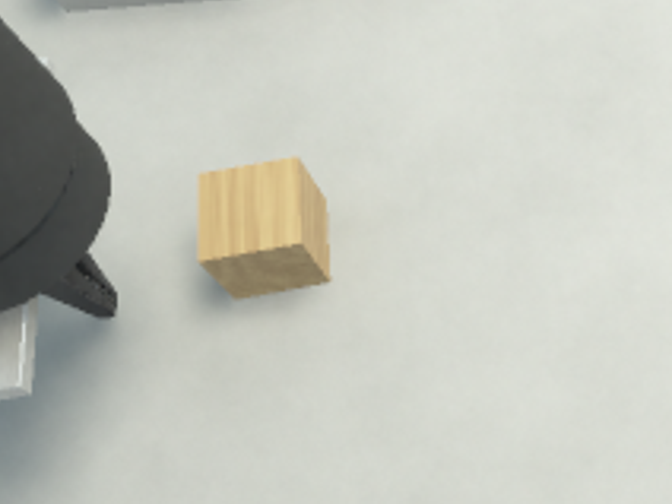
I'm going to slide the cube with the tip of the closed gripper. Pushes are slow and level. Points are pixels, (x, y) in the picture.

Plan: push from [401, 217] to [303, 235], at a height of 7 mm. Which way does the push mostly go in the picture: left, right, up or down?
left

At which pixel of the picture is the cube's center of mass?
[266, 229]

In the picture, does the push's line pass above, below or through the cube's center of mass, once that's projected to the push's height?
Through it

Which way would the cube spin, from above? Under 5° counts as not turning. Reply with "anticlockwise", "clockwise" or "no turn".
no turn
